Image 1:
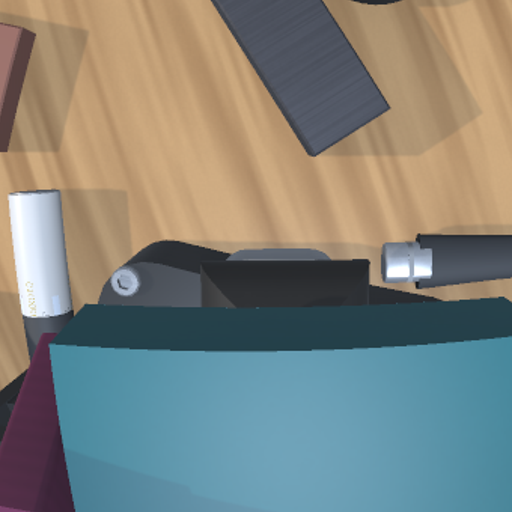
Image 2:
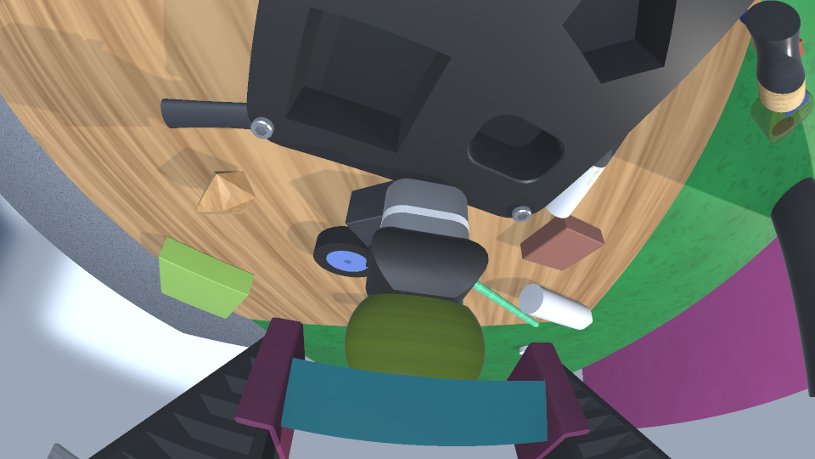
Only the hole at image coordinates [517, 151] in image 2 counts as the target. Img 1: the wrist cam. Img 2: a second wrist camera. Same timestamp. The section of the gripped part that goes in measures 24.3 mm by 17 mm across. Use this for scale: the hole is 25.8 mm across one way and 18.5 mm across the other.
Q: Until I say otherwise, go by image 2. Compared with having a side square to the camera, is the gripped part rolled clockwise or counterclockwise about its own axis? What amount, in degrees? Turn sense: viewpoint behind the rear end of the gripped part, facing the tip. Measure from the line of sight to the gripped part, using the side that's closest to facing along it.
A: 10.3° clockwise
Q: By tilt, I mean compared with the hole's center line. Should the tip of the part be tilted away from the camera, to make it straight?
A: No
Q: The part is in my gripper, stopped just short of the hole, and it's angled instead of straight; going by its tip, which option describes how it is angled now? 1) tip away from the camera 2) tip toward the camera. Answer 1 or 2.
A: 1
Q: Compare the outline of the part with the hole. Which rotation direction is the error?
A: Counterclockwise
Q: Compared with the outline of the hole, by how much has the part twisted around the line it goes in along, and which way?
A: Anticlockwise, 13.3°.
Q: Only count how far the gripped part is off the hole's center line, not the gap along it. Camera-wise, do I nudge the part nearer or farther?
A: nearer
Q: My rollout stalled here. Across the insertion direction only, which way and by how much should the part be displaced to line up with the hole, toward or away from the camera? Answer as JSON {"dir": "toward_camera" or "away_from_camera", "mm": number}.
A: {"dir": "toward_camera", "mm": 14.8}
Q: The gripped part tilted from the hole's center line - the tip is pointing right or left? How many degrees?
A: 0.3° right
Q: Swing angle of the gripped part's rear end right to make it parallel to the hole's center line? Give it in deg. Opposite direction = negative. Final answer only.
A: 0.3
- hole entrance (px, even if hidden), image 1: (187, 384)
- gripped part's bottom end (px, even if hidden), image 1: (278, 286)
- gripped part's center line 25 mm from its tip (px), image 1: (285, 328)
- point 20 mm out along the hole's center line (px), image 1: (174, 425)
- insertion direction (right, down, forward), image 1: [-0.04, -0.01, 1.00]
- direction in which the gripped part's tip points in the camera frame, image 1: [-0.06, -0.05, 1.00]
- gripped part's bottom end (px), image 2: (425, 200)
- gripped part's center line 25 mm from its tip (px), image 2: (421, 273)
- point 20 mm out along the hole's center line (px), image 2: (531, 210)
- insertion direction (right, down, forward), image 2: [0.06, -0.82, 0.56]
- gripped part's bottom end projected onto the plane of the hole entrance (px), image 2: (425, 195)
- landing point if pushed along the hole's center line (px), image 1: (278, 284)
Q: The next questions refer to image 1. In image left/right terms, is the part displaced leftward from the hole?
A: No
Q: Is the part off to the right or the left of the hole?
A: It's off to the right.
